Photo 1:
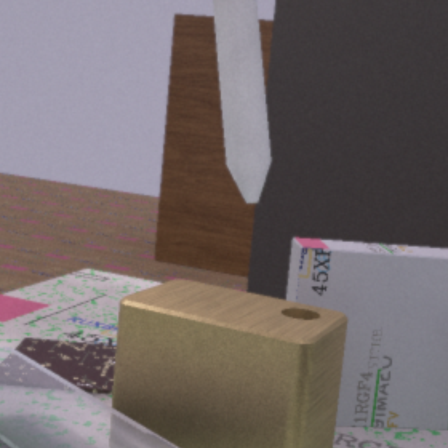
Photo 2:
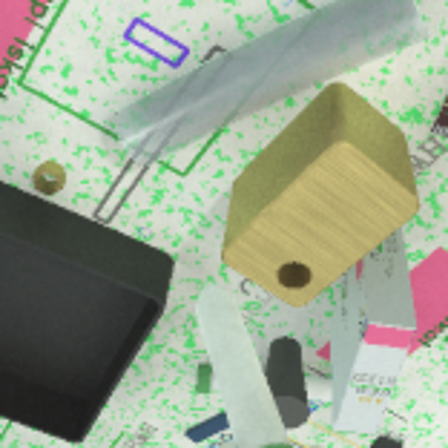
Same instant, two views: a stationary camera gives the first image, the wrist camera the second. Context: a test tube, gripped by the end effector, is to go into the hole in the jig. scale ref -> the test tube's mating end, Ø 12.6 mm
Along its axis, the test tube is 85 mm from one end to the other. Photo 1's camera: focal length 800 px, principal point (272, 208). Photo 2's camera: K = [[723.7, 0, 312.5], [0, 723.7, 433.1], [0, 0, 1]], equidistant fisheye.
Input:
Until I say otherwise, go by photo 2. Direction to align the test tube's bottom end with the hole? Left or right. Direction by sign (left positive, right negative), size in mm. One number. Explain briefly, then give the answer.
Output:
Leading end at (209, 286), hole at (294, 275)
Gap along the axis ≈ 39.5 mm
Pushed straight in, it lands at (220, 214)
Its miss has a component of 78.8 px left
Scale that way ≈ 2.75 px/mm
Offset = 78.8 / 2.75 = 28.7 mm
Answer: -28.7

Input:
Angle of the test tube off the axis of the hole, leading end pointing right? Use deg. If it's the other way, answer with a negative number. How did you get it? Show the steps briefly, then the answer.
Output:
Leading end at (209, 286)
50 mm back along its center line: (244, 390)
If it were straight, that would be at (190, 409)
The difference has a component of 52.4 px right
At about 3.8 px/mm, that's 52.4 / 3.8 = 13.8 mm
Its rear end leans asin(13.8 / 50) = 16° that way, so its leading end points left
Answer: -16

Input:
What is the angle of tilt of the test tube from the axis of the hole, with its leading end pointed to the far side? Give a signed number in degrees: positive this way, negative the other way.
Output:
+8

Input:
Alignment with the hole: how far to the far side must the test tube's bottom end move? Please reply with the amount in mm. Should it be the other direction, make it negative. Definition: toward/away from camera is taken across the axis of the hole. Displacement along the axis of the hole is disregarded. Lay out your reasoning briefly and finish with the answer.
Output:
Photo 2: leading end at (209, 286), hole at (294, 275)
Photo 1: leading end at (252, 202), hole at (300, 313)
Let g be the gap along the axis, d the offset away from photo 2's camera, and s the offset to the right in photo 2
s ≈ -28.6 mm
In photo 2 it looks 4.0 mm out along the axis: 0.64 g + 0.77 d + 0.06 s = 4.0
In photo 1 it looks 29.2 mm out along the axis: 0.96 g + 0.07 d + 0.25 s = 29.2
Solving: g = 39.7 mm, d = -25.6 mm
Answer: +25.6
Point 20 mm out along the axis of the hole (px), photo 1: (307, 254)
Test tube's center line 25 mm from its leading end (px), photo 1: (244, 115)
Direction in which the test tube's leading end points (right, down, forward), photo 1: [0.09, 0.99, -0.11]
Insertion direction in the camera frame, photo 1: [-0.10, 0.99, 0.14]
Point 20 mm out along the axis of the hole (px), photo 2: (293, 311)
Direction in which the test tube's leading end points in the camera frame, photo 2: [-0.29, -0.69, 0.66]
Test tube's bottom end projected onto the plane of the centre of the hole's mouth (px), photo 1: (239, 338)
